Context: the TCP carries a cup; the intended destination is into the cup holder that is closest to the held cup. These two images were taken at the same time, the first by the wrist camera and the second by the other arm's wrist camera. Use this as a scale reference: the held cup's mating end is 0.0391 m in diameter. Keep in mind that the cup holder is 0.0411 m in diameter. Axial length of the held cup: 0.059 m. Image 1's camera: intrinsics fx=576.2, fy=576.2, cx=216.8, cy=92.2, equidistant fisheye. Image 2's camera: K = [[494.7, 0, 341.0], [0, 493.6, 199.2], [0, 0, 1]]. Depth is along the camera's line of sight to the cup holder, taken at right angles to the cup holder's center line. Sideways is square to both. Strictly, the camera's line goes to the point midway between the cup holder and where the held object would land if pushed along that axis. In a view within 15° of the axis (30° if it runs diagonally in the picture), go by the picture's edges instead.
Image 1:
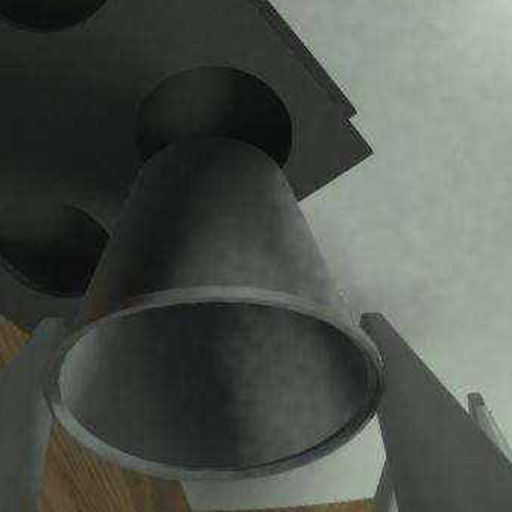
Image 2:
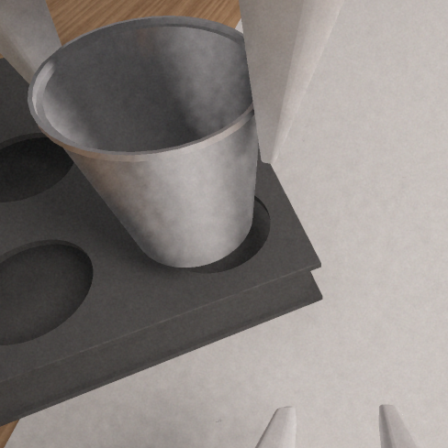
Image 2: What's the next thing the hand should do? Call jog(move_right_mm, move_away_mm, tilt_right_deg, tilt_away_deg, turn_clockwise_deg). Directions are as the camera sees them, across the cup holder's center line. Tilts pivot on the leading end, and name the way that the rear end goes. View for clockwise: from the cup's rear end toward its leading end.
jog(6.1, 7.2, -2, 1, 0)
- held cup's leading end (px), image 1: (210, 205)
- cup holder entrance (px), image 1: (213, 138)
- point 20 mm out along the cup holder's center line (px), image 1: (211, 183)
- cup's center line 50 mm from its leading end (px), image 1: (213, 372)
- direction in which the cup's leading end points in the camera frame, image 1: [-0.02, -0.43, 0.90]
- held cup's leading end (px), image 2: (194, 219)
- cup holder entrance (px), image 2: (215, 227)
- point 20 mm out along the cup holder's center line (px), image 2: (205, 191)
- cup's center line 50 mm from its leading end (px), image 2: (161, 102)
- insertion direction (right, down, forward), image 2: [-0.01, 0.66, 0.76]
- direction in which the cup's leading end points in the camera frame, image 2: [-0.05, 0.65, 0.76]
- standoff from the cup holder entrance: 16.0 mm
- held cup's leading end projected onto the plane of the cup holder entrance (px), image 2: (204, 246)
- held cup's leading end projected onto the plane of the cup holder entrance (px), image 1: (212, 169)
